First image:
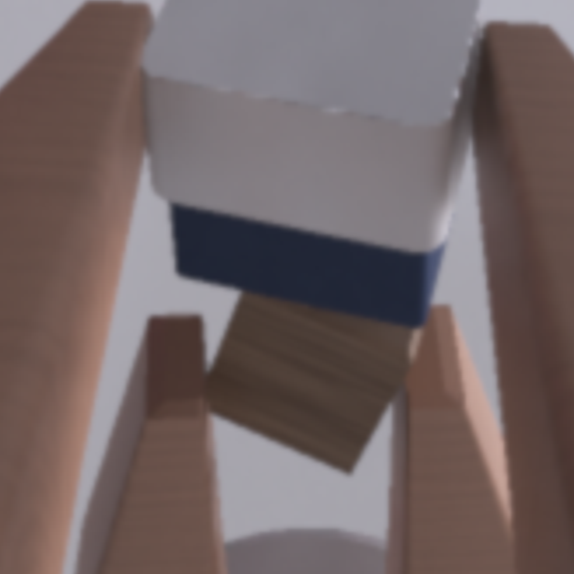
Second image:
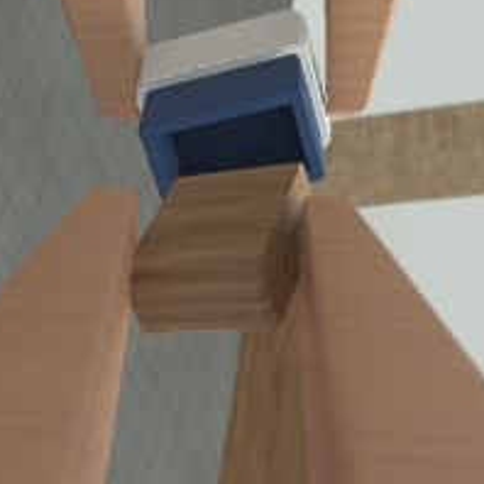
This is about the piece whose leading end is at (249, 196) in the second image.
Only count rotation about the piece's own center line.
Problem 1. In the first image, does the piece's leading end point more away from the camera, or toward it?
Toward

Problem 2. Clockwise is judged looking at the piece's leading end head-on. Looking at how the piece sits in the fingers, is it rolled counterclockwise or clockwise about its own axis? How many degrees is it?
20° clockwise

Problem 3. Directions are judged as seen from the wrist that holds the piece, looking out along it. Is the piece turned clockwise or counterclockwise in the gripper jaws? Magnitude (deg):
20° counterclockwise

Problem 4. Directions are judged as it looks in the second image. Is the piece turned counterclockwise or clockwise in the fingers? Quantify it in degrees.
20° counterclockwise

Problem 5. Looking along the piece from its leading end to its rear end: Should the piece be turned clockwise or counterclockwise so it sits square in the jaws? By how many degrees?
20° counterclockwise
